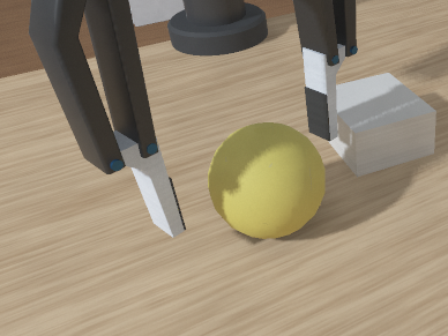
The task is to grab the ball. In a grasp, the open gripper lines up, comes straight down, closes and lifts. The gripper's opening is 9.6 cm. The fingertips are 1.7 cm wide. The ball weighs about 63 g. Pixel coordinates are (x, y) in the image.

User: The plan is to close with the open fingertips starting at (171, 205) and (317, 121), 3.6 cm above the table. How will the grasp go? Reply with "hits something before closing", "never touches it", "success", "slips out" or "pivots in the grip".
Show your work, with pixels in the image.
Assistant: Way in: clear.
The fingers overlap it by 2.2 cm from their tips.
Width at the pads: 5.4 cm
Once gripped, the pads press on it about 15° from head-on.
Weight: about 63 g
Center of mass: (267, 180), 1.2 cm horizontally from the middle of where it's gripped
The pads can hold that.
Answer: success
